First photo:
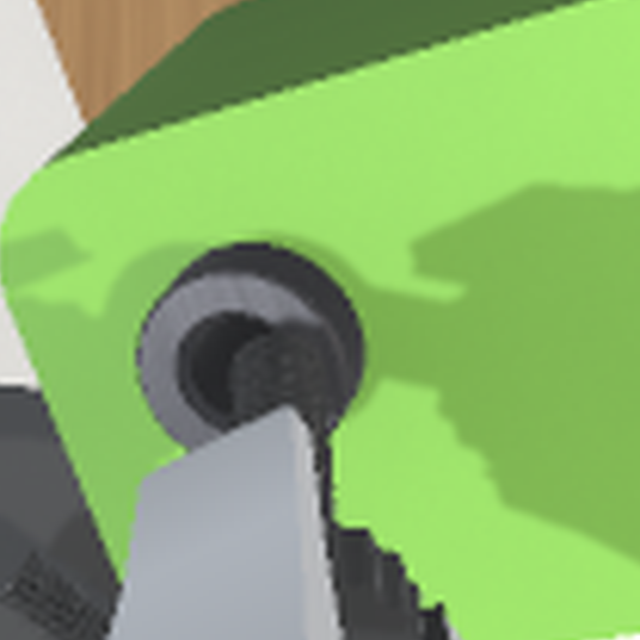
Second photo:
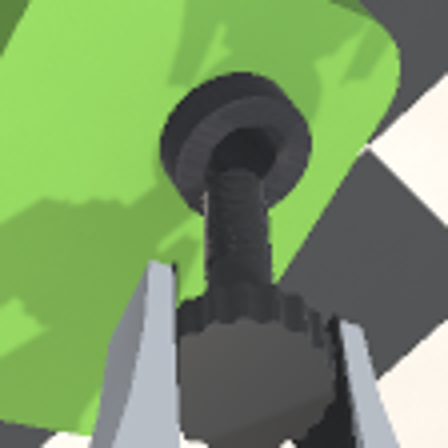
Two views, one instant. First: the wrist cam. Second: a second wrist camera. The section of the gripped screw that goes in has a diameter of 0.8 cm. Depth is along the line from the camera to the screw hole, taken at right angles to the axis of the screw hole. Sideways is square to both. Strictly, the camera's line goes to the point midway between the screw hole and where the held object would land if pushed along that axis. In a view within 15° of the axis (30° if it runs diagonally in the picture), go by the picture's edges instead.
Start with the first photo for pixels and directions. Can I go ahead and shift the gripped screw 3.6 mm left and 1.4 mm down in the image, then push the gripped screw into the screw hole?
No. Swing the gripped screw's tail end 16.0° left and 12.0° up in the image, pivoting on its leading end. Then make that move, and guide it straight in.
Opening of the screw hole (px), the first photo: (239, 374)
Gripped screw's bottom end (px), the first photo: (277, 370)
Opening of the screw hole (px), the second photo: (246, 162)
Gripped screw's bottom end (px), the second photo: (234, 193)
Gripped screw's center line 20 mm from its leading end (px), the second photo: (240, 297)
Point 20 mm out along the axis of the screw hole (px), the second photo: (313, 255)
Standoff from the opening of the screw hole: 1.4 mm
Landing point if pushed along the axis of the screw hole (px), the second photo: (230, 187)
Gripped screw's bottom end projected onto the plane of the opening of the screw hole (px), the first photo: (282, 364)
